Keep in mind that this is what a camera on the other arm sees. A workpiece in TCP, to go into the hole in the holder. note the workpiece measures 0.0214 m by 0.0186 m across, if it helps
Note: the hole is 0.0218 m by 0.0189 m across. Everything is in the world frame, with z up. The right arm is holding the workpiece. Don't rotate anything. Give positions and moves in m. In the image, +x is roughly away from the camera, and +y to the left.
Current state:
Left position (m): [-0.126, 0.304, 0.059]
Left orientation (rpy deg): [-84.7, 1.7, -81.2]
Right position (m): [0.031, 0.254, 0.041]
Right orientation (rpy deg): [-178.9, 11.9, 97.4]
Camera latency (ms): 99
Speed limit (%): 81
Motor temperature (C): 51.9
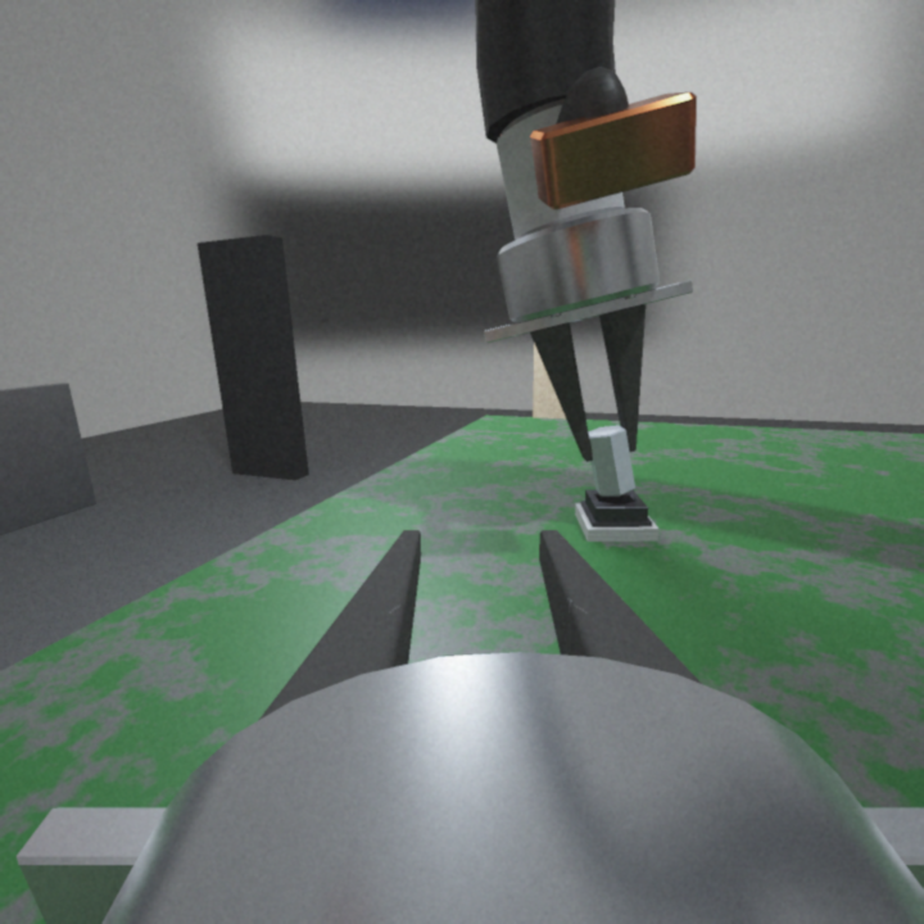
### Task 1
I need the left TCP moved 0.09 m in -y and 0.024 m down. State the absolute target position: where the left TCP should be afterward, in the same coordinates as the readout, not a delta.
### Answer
[-0.126, 0.214, 0.035]

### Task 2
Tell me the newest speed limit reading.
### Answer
81%
